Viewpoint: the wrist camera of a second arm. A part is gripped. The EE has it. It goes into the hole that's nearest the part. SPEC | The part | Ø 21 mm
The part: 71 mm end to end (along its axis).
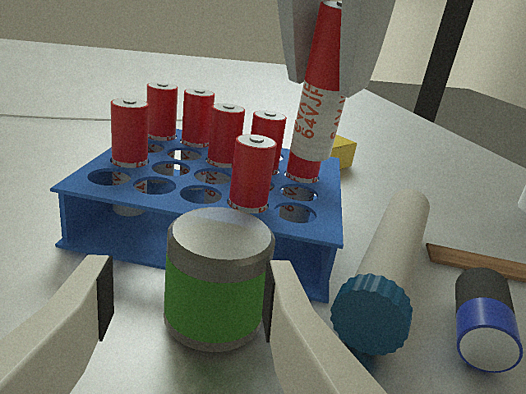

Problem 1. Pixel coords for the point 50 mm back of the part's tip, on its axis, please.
(333, 53)

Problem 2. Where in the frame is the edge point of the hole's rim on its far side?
(297, 203)

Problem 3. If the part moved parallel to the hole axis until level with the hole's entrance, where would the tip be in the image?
(298, 208)

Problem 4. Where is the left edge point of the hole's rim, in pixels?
(274, 208)

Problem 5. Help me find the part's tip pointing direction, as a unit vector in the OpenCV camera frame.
[-0.15, 0.82, 0.55]

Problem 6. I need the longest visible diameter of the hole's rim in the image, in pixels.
43 px

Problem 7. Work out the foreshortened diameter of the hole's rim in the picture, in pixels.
20 px

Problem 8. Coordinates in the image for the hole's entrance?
(295, 212)

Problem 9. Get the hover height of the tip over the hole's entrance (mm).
33.7 mm

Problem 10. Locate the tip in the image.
(310, 151)

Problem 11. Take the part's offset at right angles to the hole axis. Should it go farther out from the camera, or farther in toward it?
Farther in toward the camera, 4.6 mm.

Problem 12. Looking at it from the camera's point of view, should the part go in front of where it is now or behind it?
front

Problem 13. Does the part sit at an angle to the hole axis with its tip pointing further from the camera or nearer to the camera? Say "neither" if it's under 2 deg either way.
Further

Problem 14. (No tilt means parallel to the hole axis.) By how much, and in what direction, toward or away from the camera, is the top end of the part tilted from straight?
7.1° toward the camera

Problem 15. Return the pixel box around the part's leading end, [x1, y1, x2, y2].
[290, 142, 330, 161]

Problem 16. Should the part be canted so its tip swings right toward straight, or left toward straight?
Right

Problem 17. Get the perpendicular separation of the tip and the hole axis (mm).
4.8 mm
